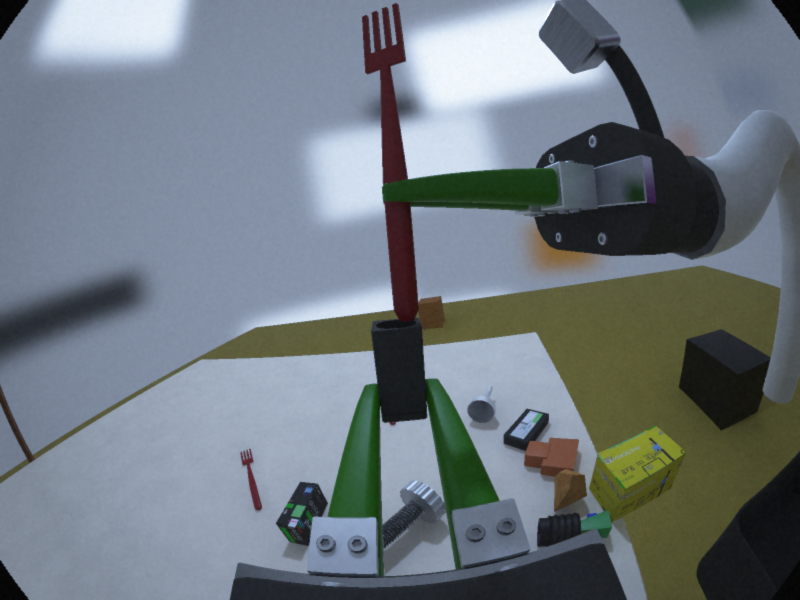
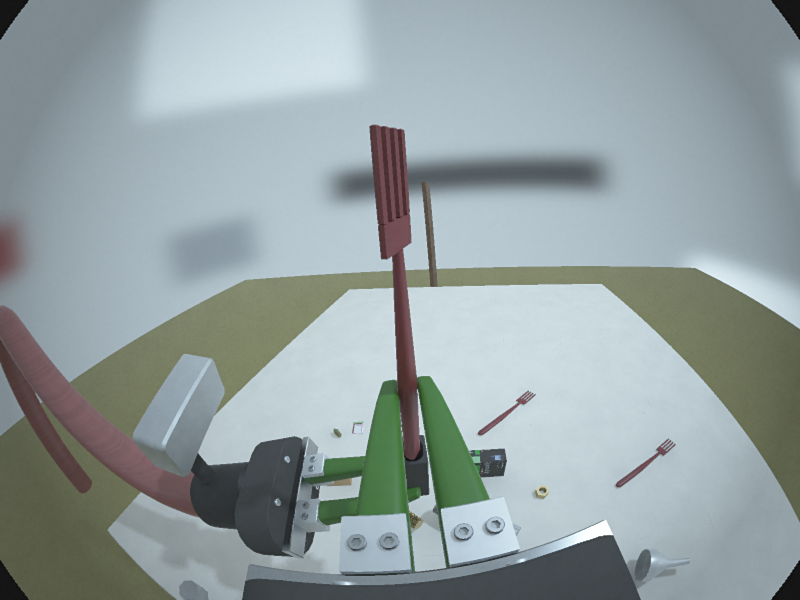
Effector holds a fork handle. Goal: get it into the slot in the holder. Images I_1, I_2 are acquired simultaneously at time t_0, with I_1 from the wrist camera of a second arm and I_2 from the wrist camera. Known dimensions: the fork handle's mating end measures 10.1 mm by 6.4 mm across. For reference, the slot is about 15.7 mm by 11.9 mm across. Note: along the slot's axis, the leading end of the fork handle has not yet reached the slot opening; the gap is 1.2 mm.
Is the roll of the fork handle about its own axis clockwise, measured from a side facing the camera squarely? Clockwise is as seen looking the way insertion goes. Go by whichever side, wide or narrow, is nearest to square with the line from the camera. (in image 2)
yes
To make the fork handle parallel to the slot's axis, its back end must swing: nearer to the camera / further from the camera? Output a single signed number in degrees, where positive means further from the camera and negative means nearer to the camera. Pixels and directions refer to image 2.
0
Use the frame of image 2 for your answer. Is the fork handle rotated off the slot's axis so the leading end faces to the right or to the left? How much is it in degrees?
1° left
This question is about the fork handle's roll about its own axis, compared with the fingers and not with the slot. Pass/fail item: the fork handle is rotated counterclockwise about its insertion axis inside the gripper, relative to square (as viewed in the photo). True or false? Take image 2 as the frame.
False
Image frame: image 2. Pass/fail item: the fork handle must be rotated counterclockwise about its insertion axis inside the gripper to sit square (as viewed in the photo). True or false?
True
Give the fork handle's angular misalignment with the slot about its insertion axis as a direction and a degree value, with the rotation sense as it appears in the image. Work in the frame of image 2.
clockwise 28 deg
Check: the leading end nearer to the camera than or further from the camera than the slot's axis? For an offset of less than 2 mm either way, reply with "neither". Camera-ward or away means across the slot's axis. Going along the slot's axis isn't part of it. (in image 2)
nearer
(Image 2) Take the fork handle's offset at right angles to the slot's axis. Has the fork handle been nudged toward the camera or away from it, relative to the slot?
Toward it
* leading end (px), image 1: [406, 319]
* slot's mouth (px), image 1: [396, 323]
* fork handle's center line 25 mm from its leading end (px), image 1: [401, 255]
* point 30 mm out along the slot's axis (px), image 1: [389, 246]
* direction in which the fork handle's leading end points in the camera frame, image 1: [0.08, 0.98, 0.17]
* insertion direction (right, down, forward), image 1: [0.08, 0.98, 0.19]
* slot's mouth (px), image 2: [412, 449]
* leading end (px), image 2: [412, 455]
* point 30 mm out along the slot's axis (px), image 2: [408, 413]
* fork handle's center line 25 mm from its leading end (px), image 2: [410, 425]
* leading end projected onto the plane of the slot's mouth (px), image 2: [412, 456]
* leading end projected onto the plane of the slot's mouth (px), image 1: [407, 322]
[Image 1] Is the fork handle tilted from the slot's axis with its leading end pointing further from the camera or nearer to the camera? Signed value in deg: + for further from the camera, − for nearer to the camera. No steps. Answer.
-1
